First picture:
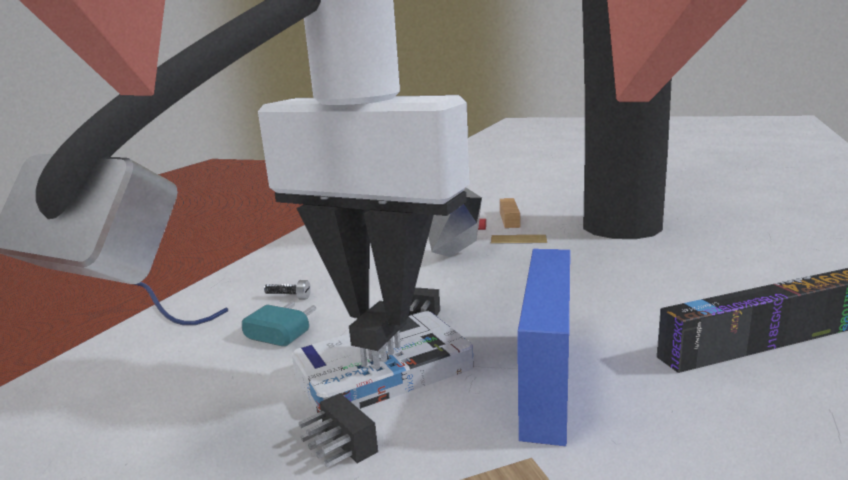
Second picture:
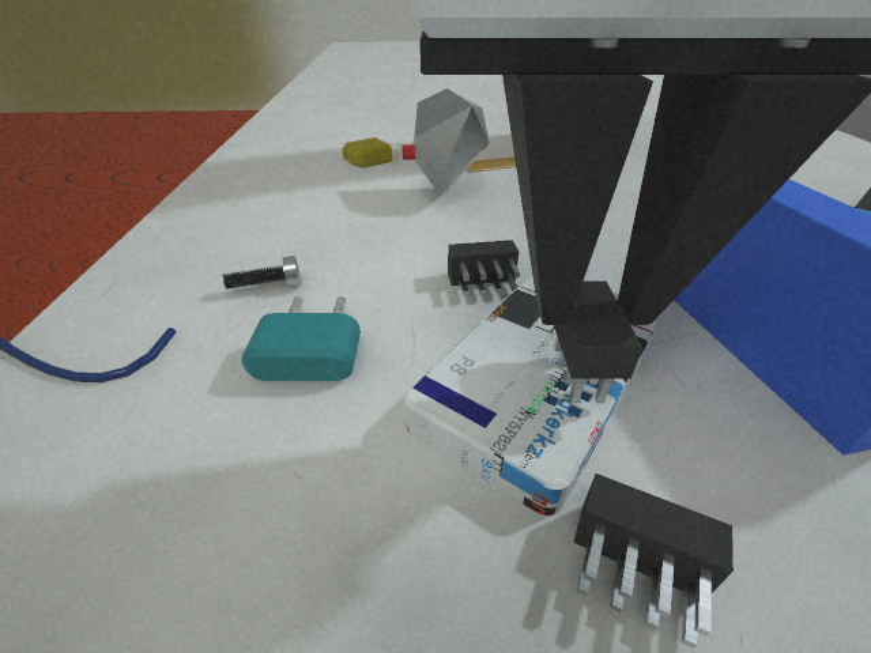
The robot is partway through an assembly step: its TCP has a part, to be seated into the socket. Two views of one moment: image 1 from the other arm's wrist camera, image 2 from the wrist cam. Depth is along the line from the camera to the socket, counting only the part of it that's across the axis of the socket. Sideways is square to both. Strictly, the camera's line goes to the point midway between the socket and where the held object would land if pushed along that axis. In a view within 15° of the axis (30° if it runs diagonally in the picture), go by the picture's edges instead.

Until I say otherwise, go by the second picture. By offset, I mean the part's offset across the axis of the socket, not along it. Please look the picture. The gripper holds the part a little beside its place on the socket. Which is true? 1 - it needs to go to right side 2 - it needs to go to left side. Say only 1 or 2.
1
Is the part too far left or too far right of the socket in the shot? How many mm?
Left, 1.1 mm
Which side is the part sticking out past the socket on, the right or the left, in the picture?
left
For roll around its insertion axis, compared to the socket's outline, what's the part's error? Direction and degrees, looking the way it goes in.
Counterclockwise 36°
